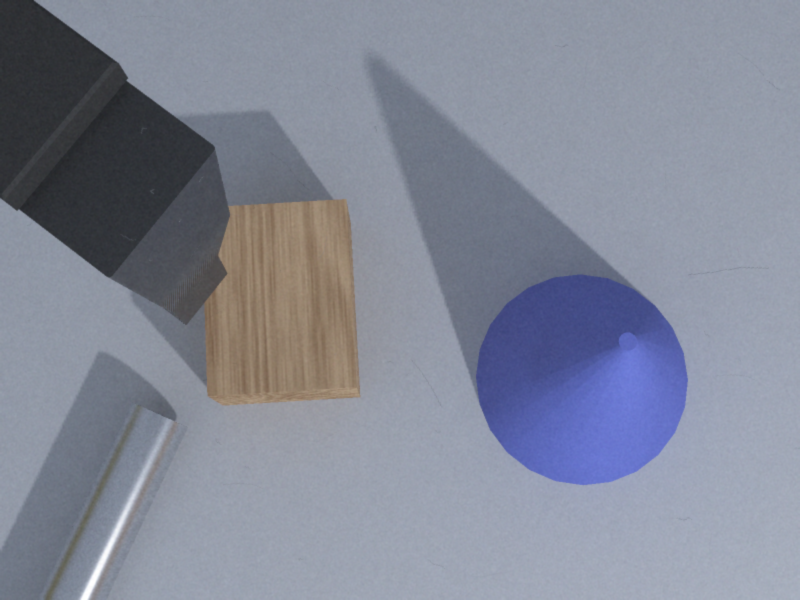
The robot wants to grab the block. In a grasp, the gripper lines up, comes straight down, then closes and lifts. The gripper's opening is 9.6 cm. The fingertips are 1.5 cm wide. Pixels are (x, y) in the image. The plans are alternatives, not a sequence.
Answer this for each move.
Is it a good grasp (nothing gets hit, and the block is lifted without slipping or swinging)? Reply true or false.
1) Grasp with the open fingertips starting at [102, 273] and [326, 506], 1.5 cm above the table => false
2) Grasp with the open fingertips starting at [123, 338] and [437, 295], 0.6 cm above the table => true
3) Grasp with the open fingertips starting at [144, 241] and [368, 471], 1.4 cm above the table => false
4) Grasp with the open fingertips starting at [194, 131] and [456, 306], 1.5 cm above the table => false
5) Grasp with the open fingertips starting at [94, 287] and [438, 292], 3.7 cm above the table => false
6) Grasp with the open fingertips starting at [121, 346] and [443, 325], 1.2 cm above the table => true
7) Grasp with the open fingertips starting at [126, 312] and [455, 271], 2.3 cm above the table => true
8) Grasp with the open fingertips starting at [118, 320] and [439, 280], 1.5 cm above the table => true
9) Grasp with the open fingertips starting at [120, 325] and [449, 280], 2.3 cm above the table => true
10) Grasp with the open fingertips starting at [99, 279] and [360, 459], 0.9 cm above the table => false
